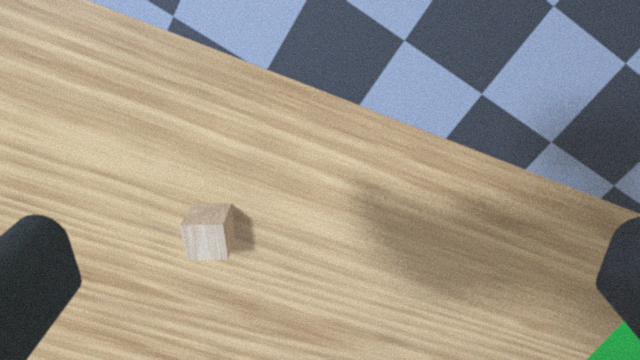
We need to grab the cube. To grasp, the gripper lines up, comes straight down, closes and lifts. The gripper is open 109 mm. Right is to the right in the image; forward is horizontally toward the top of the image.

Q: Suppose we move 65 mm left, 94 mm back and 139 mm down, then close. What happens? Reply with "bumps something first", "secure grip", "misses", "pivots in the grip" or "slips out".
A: secure grip

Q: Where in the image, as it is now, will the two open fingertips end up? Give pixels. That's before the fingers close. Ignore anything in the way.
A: (127, 238) and (309, 239)

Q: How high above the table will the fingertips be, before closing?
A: 7 mm
